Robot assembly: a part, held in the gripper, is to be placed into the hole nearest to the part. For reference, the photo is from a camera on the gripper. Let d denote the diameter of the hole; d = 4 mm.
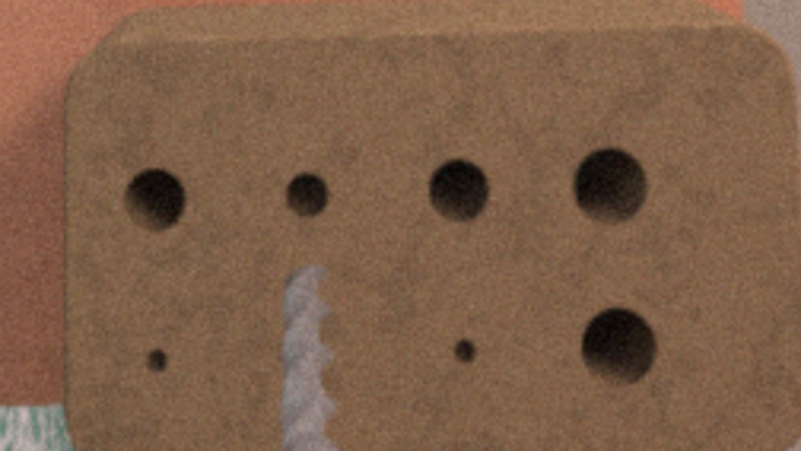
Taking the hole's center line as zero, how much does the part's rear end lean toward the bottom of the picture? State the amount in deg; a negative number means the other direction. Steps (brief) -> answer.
Leading end at [305, 277]
30 mm back along its center line: [309, 426]
If it were straight, that would be at [301, 411]
The difference has a component of 14.9 px toward the bottom of the picture
At about 17.0 px/mm, that's 14.9 / 17.0 = 0.9 mm
Its rear end leans asin(0.9 / 30) = 2° that way, so its leading end points toward the top of the picture
=> +2
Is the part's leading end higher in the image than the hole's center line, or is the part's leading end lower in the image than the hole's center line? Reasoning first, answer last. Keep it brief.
Leading end at [305, 277], hole at [307, 195]
Gap along the axis ≈ 14.0 mm
Pushed straight in, it lands at [307, 234]
Its miss has a component of 38.7 px toward the bottom of the picture
Scale that way ≈ 11.53 px/mm
Offset = 38.7 / 11.53 = 3.4 mm
=> lower
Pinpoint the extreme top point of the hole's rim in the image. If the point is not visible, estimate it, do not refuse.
[307, 172]
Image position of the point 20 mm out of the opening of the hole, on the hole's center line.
[304, 253]
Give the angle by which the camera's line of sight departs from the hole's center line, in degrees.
12
